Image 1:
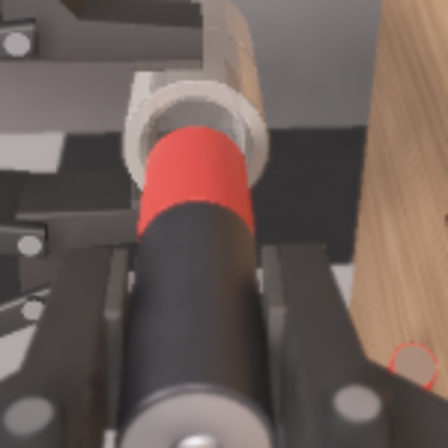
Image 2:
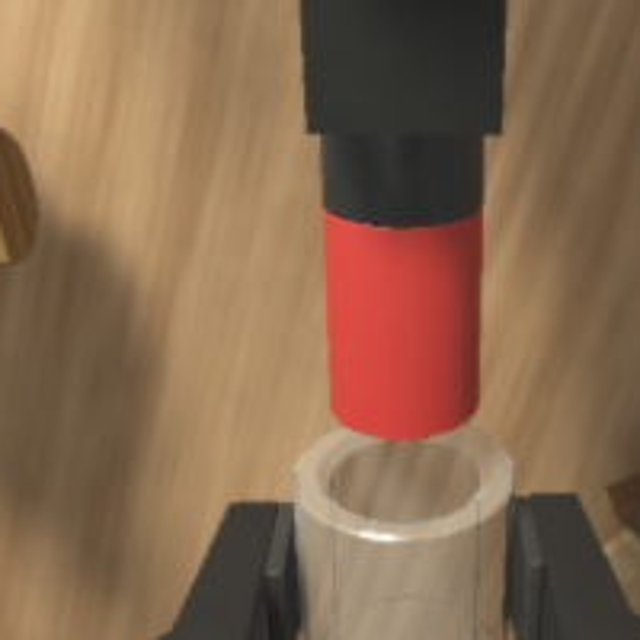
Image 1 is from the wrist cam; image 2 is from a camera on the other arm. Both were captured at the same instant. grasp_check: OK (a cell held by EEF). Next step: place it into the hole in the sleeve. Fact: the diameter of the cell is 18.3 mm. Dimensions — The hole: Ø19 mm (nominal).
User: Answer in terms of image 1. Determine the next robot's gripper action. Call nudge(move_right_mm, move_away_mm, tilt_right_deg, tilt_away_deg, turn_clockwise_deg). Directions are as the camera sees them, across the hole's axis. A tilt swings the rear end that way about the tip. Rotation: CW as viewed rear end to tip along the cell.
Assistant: nudge(0.0, 0.0, 0, 0, 0)
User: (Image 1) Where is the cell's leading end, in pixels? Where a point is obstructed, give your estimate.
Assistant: [196, 171]
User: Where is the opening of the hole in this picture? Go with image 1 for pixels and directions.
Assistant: [196, 148]
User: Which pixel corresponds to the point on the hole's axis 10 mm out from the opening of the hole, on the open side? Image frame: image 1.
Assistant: [196, 173]
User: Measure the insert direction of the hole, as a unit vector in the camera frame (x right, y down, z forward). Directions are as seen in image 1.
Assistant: [-0.08, -0.29, 0.95]
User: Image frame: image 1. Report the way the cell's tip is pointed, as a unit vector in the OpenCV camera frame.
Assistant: [-0.08, -0.29, 0.95]
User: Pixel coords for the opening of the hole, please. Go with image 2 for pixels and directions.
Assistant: [405, 468]
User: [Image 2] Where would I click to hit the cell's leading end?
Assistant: [405, 403]
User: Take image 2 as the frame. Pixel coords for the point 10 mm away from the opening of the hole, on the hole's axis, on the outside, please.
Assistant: [405, 398]
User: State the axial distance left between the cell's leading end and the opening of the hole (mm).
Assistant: 9.3
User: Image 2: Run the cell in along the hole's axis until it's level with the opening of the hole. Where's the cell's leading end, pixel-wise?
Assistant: [405, 468]
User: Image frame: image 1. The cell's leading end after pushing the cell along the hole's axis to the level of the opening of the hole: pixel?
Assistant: [196, 148]
